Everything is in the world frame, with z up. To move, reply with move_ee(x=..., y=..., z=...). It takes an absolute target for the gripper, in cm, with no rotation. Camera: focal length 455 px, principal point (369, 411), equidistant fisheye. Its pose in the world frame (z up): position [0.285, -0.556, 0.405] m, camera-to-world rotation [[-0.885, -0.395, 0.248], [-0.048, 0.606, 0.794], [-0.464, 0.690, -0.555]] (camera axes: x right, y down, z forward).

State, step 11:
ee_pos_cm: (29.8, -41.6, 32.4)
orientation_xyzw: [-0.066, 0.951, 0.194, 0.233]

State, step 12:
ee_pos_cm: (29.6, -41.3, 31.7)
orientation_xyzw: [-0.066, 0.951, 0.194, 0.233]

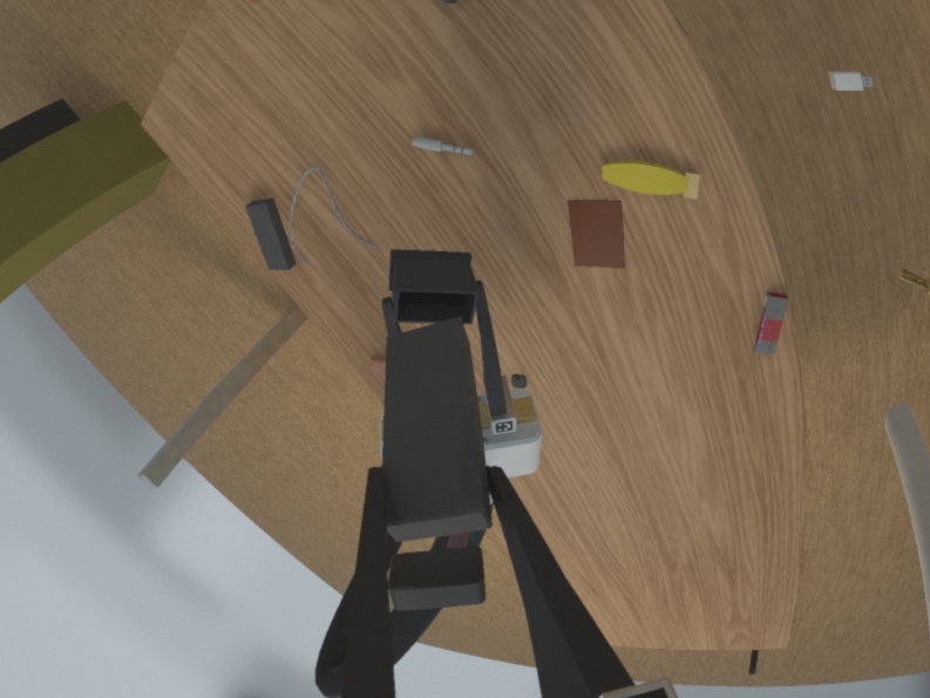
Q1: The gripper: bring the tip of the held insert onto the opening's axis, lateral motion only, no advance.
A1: move_ee(x=29.1, y=-41.5, z=31.4)
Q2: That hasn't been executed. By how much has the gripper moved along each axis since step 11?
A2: (-0.2, 0.3, -0.7)
